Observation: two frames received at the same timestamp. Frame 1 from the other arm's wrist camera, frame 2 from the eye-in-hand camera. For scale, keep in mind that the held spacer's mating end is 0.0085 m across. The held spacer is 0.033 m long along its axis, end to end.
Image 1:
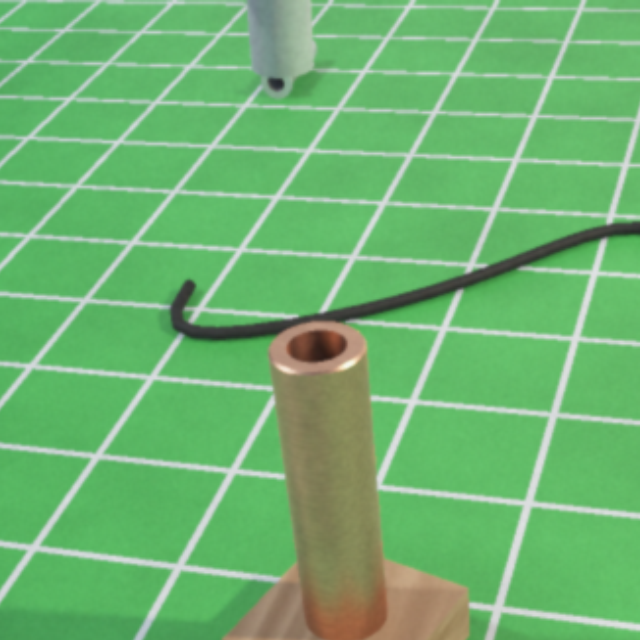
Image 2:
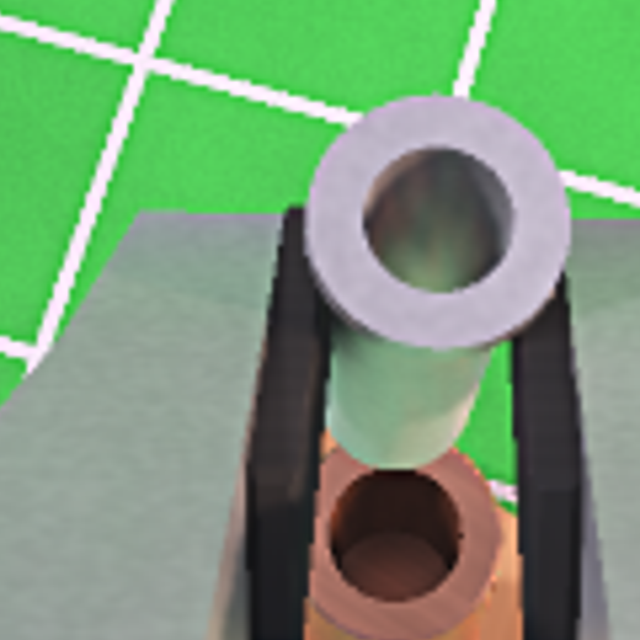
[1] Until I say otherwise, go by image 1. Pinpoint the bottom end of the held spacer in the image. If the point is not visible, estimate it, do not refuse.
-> (282, 66)

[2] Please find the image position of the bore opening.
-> (316, 346)

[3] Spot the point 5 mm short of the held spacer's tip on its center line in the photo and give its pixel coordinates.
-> (280, 28)

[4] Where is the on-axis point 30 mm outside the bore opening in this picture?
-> (297, 167)

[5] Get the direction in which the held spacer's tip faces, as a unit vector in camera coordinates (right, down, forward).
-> [0.03, 0.74, 0.67]

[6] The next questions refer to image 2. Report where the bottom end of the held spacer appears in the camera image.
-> (394, 394)

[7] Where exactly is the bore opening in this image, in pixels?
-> (395, 534)

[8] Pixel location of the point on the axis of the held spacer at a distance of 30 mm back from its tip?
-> (433, 240)

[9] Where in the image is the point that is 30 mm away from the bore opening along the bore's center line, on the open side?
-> (399, 445)

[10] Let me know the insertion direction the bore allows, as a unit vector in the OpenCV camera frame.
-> [0.00, 0.38, 0.92]

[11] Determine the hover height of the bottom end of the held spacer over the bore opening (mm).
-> 44.8 mm

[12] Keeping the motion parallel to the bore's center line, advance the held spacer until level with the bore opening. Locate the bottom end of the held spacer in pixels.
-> (389, 538)

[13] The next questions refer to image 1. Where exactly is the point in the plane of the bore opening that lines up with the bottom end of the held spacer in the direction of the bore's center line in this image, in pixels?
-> (314, 347)

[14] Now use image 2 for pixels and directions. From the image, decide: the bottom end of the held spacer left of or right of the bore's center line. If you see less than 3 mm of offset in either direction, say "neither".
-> neither
